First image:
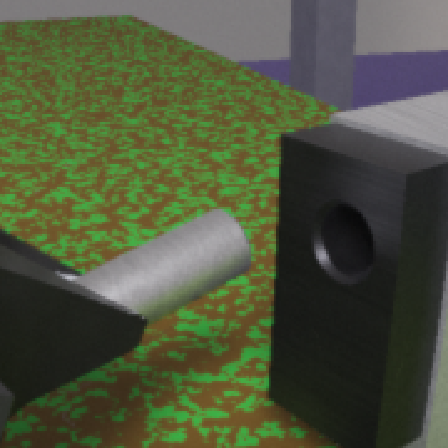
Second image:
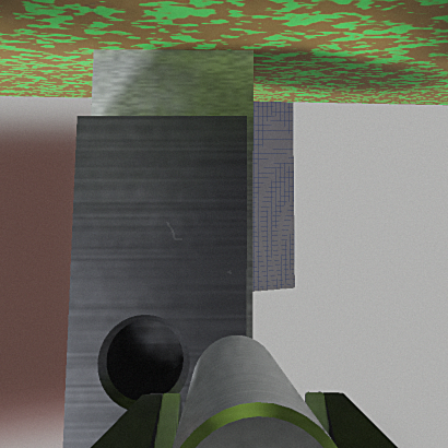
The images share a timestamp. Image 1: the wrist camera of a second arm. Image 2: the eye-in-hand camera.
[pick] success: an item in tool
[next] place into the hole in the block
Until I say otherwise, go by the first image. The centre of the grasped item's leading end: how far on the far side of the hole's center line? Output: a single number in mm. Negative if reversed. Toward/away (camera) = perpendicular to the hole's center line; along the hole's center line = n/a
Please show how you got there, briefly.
The first image: tip at (232, 239), hole at (342, 242)
The second image: tip at (235, 383), hole at (143, 362)
Let g be the gap along the axis, d the offset away from the first image's camera, and s the offset downward in the first image
s ≈ -6.5 mm
In the first image it looks 19.4 mm out along the axis: 0.73 g + 0.68 d + 0.02 s = 19.4
In the second image it looks -2.8 mm out along the axis: 0.37 g - 0.75 d - 0.55 s = -2.8
Solving: g = 12.9 mm, d = 14.9 mm
=> 14.9
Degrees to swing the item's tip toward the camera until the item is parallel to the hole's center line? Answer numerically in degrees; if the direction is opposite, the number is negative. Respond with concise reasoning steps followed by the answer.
If it were straight, the item would be seen about 54° from end-on
It's seen about 63° from end-on
Its back end leans 63 - 54 = 9° away from the camera, so its tip points toward the camera
=> -9
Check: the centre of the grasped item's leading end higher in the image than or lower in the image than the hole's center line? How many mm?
6.5 mm higher
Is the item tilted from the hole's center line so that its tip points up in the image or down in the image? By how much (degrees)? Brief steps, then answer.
Tip at (232, 239)
20 mm back along its center line: (142, 286)
If it were straight, that would be at (142, 265)
The difference has a component of 20.6 px down in the image
At about 5.68 px/mm, that's 20.6 / 5.68 = 3.6 mm
Its back end leans asin(3.6 / 20) = 10° that way, so its tip points up in the image
=> 10° up
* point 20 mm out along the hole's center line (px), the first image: (259, 269)
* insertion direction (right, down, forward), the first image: [0.82, -0.14, 0.55]
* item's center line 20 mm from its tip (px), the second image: (240, 410)
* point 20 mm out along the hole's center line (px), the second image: (118, 418)
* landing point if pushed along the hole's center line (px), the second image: (236, 352)
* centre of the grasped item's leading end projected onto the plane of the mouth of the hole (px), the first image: (282, 224)
